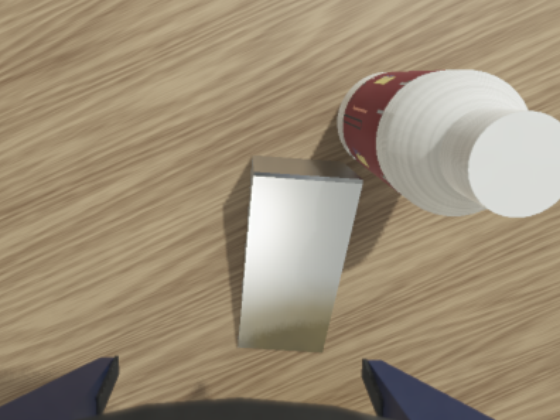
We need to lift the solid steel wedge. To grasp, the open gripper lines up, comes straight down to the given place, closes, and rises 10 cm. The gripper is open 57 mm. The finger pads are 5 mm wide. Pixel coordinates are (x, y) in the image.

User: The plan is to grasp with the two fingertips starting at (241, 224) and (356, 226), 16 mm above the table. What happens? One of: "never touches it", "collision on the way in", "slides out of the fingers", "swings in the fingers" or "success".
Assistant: success
